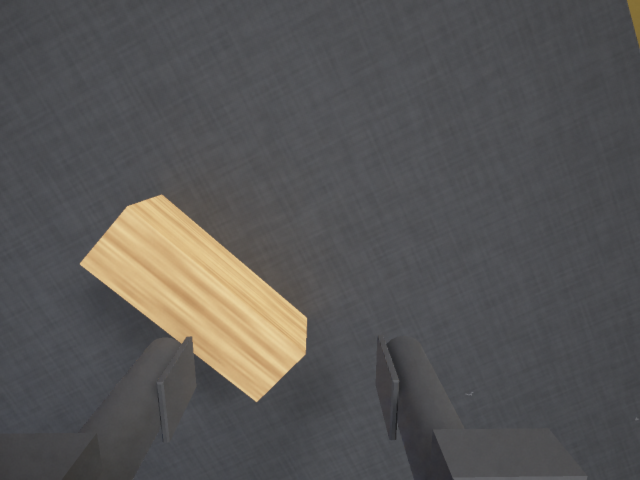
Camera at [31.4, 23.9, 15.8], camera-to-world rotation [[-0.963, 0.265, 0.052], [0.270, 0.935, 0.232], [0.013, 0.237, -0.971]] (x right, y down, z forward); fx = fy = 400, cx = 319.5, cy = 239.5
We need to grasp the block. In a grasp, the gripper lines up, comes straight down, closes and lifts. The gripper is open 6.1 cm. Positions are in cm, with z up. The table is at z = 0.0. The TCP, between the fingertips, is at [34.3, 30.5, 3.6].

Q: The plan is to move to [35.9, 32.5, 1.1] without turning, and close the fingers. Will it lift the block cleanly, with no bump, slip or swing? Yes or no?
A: No

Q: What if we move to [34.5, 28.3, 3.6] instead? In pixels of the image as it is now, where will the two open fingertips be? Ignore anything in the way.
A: [164, 305] and [352, 304]

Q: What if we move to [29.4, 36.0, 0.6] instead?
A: [363, 404] and [503, 403]
